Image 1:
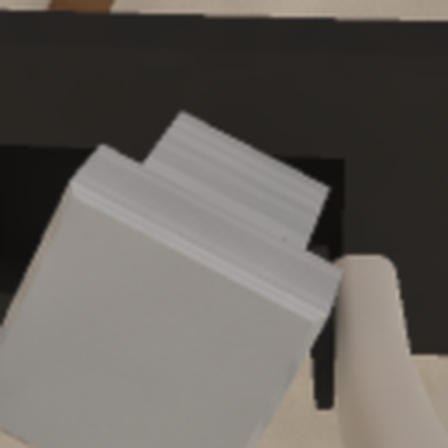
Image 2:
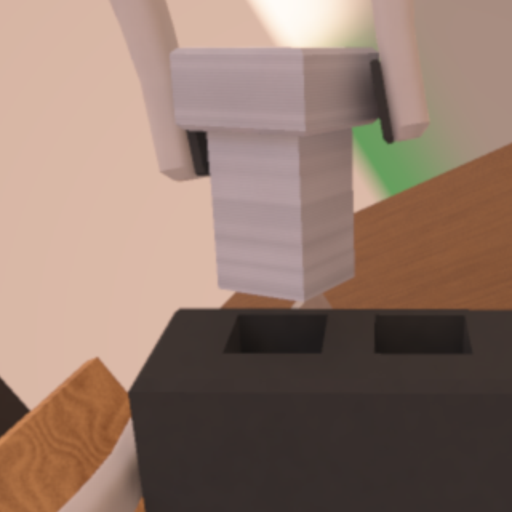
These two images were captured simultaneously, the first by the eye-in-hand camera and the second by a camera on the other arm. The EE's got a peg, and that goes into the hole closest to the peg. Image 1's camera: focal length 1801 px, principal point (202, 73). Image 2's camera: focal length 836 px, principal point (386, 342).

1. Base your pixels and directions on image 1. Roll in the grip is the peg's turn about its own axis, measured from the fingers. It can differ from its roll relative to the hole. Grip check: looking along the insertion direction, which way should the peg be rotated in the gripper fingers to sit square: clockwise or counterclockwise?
Counterclockwise
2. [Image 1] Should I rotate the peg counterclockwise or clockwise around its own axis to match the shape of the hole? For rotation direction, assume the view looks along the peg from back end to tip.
counterclockwise
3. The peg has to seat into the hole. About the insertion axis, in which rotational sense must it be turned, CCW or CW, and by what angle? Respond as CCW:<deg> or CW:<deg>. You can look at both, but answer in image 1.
CCW:26
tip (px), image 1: (220, 218)
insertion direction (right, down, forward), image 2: [-0.01, 0.91, 0.42]
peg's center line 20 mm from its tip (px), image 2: (283, 179)
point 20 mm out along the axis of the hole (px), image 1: (236, 275)
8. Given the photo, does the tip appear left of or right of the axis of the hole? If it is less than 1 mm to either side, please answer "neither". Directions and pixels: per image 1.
left
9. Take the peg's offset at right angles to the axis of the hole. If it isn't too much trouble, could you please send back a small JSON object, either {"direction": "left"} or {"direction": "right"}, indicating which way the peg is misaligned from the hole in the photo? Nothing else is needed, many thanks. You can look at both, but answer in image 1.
{"direction": "left"}
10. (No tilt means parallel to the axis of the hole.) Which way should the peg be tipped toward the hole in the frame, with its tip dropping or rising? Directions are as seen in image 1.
dropping
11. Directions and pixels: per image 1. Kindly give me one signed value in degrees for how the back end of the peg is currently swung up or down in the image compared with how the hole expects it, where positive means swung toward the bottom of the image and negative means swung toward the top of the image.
+5°
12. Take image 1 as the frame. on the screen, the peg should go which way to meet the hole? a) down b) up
a
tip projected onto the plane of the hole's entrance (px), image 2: (290, 342)
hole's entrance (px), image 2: (277, 332)
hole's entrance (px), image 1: (264, 232)
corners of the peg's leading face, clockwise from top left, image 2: (218, 288), (274, 265), (354, 276), (304, 301)
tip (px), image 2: (287, 282)
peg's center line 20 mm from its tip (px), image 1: (186, 279)
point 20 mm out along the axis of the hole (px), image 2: (272, 240)
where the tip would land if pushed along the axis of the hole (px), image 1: (239, 193)
